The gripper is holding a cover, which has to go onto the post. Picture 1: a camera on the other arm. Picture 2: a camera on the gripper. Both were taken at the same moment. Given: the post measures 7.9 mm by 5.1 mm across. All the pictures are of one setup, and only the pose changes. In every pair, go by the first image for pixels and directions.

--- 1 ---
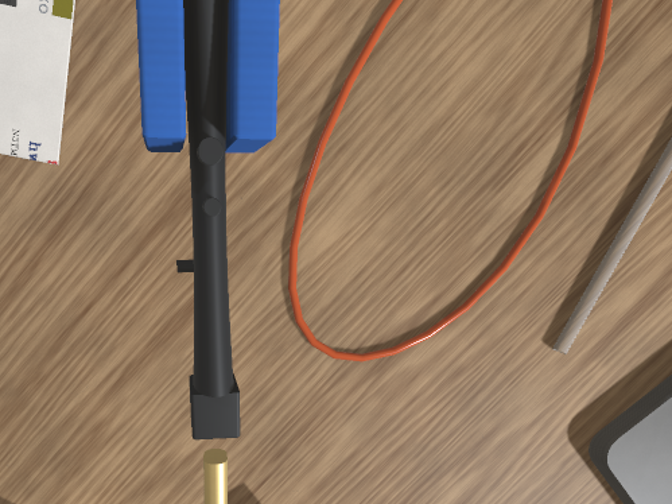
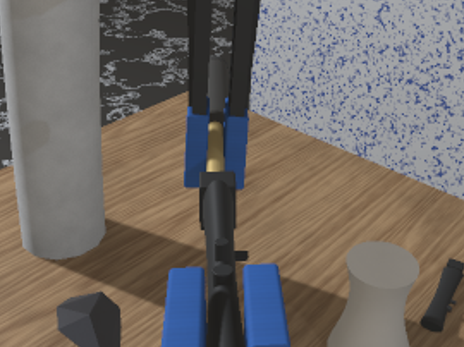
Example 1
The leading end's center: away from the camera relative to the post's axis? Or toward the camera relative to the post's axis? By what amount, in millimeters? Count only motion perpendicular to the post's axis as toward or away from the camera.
Toward, 4.6 mm
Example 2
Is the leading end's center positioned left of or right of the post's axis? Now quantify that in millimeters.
Left, 0.1 mm
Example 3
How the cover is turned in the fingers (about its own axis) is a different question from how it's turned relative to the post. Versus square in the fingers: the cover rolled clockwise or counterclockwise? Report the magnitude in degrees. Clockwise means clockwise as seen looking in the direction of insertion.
Clockwise, 0.9 degrees
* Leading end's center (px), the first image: [214, 426]
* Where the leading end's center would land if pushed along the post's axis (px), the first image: [214, 465]
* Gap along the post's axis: 8.7 mm

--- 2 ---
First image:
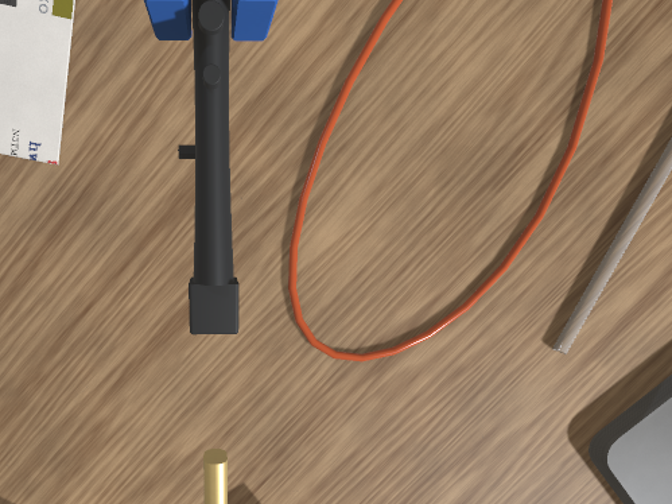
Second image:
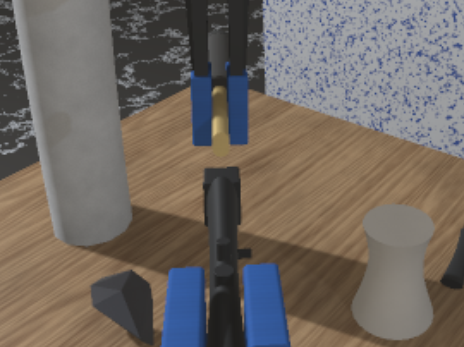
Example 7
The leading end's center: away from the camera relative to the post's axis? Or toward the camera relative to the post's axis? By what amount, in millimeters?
0.0 mm
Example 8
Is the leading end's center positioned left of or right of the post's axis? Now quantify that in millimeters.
0.0 mm
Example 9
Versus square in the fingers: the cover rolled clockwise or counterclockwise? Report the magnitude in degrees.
0.0 degrees
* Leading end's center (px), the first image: [214, 328]
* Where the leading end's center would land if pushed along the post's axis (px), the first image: [215, 456]
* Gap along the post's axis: 27.8 mm
